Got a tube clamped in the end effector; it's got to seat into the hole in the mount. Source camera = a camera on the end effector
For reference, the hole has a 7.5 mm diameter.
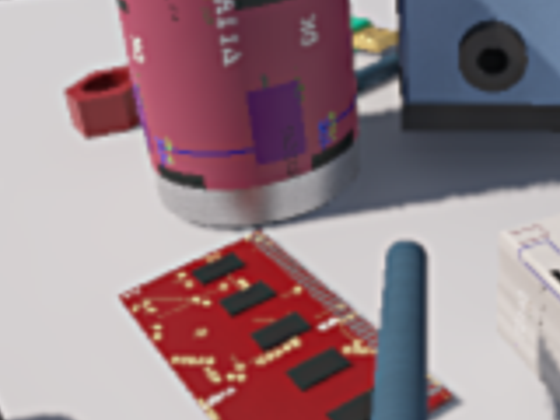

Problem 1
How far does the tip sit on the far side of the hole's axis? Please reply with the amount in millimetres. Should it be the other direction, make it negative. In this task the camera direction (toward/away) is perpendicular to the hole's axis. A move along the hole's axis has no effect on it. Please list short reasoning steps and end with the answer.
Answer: Tip at (406, 257), hole at (493, 61)
Gap along the axis ≈ 81.8 mm
Pushed straight in, it lands at (427, 63)
Its miss has a component of 2.9 px away from the camera
Scale that way ≈ 3.78 px/mm
Offset = 2.9 / 3.78 = 0.8 mm
Answer: 0.8

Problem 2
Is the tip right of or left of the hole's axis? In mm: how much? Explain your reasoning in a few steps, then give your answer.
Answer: Tip at (406, 257), hole at (493, 61)
Gap along the axis ≈ 81.8 mm
Pushed straight in, it lands at (427, 63)
Its miss has a component of 65.8 px left
Scale that way ≈ 4.17 px/mm
Offset = 65.8 / 4.17 = 15.8 mm
Answer: 15.8 mm left

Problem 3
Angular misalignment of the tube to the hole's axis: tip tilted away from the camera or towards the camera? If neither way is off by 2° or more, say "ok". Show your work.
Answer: Tip at (406, 257)
30 mm back along its center line: (401, 377)
If it were straight, that would be at (394, 392)
The difference has a component of 14.7 px towards the camera
At about 5.59 px/mm, that's 14.7 / 5.59 = 2.6 mm
Its rear end leans asin(2.6 / 30) = 5° that way, so its tip points away from the camera
Answer: away

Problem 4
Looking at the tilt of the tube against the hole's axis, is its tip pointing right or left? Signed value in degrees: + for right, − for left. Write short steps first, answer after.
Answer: Tip at (406, 257)
30 mm back along its center line: (401, 377)
If it were straight, that would be at (394, 392)
The difference has a component of 7.9 px right
At about 7.77 px/mm, that's 7.9 / 7.77 = 1.0 mm
Its rear end leans asin(1.0 / 30) = 2° that way, so its tip points left
Answer: -2

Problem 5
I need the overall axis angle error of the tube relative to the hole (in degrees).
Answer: 5
